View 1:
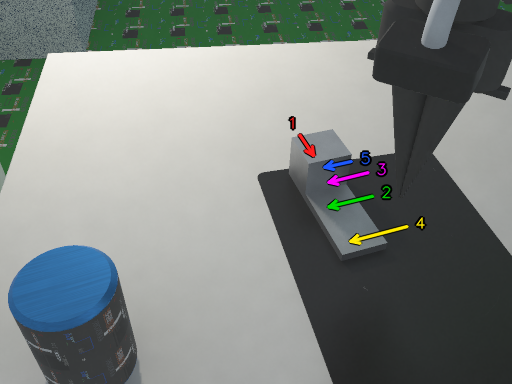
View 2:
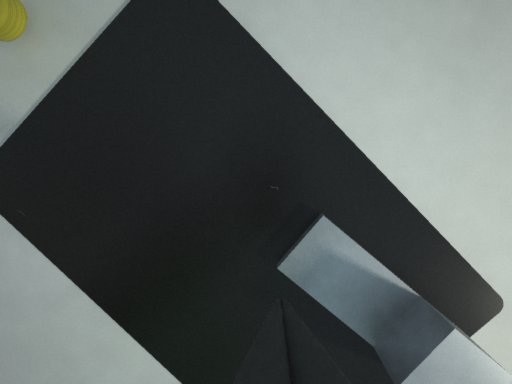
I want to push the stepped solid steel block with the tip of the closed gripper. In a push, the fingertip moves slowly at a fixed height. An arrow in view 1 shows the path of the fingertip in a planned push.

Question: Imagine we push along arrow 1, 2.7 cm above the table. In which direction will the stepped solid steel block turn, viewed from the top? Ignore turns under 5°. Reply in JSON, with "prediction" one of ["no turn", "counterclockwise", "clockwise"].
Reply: {"prediction": "no turn"}

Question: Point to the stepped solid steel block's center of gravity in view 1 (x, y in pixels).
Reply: [325, 178]
